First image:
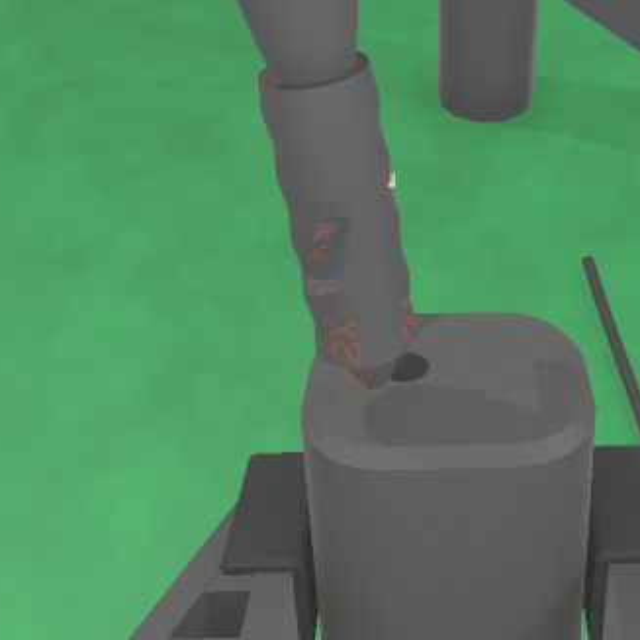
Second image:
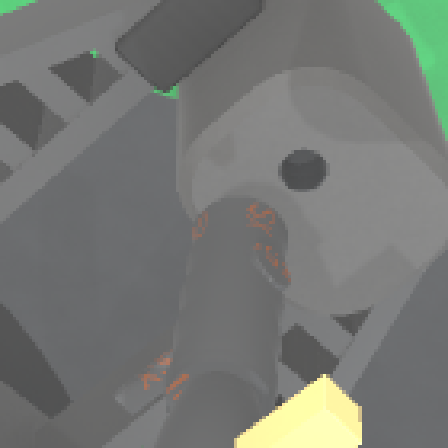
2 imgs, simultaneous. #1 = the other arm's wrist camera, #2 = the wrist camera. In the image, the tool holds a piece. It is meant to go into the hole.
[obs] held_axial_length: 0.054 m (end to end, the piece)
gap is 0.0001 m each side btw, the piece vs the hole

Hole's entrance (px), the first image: [405, 366]
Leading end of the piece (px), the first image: [376, 380]
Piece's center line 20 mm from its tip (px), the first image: [334, 171]
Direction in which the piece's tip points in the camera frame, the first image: [0.11, 0.89, 0.43]
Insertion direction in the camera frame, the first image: [0.00, 0.92, 0.39]
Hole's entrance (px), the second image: [303, 171]
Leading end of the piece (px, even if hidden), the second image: [243, 211]
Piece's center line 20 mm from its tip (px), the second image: [227, 339]
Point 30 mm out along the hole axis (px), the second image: [337, 384]
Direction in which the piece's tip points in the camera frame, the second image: [0.08, -0.35, 0.93]
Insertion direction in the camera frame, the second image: [-0.03, -0.40, 0.92]
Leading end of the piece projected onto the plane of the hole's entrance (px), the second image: [242, 194]
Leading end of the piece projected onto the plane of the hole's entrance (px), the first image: [377, 408]
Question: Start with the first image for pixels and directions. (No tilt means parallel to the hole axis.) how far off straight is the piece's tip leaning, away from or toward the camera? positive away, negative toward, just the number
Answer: +2.0°
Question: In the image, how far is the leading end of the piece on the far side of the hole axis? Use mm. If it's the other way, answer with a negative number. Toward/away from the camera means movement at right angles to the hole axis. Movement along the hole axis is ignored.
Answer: -6
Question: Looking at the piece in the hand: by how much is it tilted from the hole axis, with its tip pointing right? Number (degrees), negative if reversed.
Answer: +6.6
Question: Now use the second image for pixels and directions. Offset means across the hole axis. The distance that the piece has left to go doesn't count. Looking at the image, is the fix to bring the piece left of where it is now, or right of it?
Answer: The fix is to bring it right.
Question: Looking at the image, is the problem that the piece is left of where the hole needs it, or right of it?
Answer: It's left of it.
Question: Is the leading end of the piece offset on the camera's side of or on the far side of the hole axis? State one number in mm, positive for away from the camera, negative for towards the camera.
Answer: +2
